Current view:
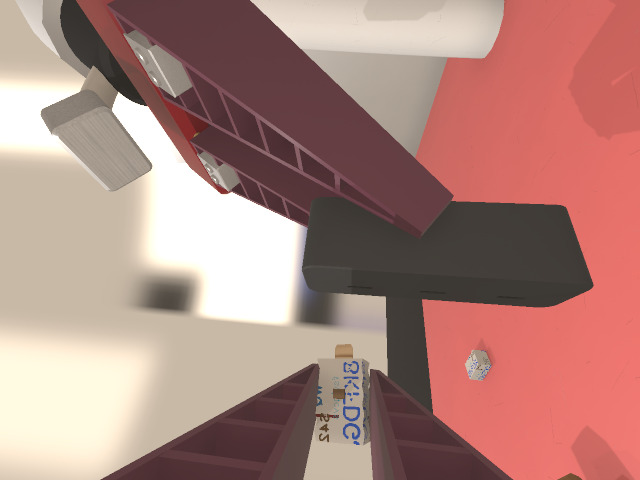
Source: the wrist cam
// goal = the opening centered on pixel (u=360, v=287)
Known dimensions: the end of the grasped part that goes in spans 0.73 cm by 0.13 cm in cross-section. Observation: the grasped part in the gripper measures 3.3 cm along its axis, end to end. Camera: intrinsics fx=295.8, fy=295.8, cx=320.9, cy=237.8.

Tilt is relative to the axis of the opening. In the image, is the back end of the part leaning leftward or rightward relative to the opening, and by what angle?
Rightward, 3°

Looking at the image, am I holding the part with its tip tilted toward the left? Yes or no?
Yes

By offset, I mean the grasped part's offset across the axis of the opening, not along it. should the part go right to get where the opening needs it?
yes

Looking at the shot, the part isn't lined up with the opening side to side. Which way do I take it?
Right

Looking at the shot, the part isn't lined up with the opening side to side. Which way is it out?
Left

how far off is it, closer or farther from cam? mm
farther, 37.9 mm
